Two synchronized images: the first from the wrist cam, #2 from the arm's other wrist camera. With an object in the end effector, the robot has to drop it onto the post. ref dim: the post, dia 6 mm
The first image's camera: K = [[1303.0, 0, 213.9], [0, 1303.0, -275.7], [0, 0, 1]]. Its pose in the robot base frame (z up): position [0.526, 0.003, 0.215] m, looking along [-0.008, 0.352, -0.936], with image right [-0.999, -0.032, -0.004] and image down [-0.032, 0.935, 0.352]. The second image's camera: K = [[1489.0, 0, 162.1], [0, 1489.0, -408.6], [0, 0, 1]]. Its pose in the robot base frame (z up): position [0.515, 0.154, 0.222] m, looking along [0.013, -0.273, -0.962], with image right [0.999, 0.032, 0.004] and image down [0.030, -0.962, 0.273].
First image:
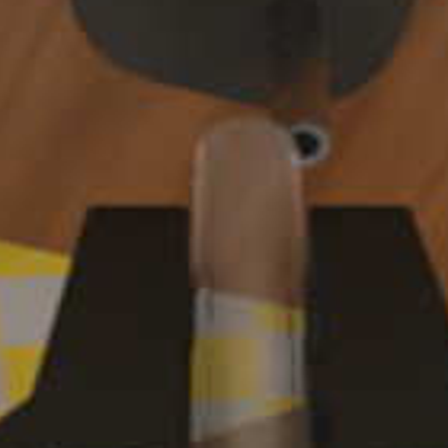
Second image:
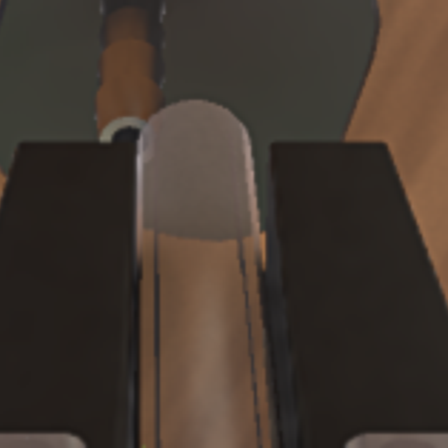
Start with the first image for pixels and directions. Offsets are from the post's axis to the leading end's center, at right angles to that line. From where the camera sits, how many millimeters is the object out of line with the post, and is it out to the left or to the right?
5.2 mm, to the left
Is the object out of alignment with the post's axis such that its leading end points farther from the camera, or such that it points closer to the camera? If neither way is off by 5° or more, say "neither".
neither
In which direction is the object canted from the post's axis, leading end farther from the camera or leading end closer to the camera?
closer
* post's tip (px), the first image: (304, 145)
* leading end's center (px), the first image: (246, 153)
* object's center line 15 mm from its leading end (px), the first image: (249, 287)
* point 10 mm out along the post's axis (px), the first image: (311, 224)
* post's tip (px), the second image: (129, 142)
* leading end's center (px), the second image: (194, 148)
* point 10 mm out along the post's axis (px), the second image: (126, 227)
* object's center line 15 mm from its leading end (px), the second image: (200, 276)
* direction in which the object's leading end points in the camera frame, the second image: [-0.01, -0.23, 0.97]
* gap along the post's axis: 1.0 mm
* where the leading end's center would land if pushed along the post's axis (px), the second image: (193, 140)
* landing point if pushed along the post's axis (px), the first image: (246, 146)
